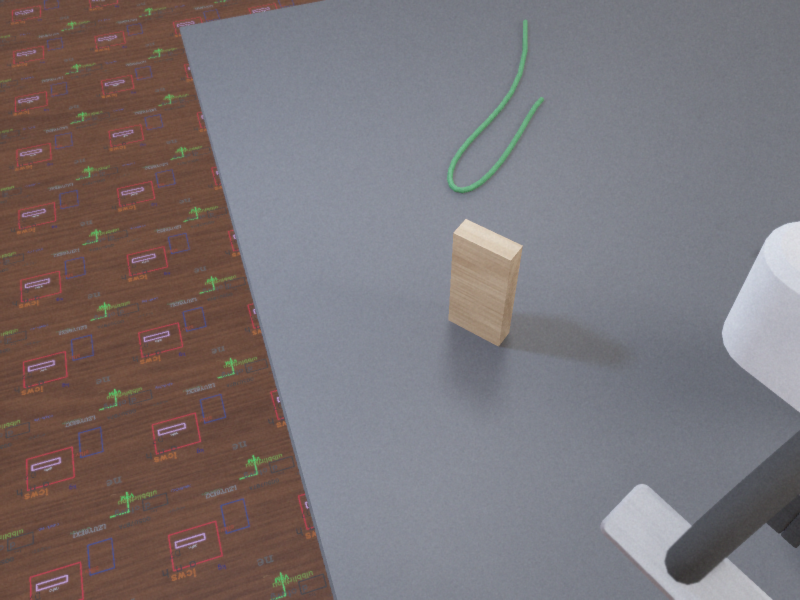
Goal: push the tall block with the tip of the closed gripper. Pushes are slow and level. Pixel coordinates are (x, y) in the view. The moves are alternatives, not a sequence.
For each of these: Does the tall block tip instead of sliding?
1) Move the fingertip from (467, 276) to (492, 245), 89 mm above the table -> Yes
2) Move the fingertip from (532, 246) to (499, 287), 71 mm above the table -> Yes
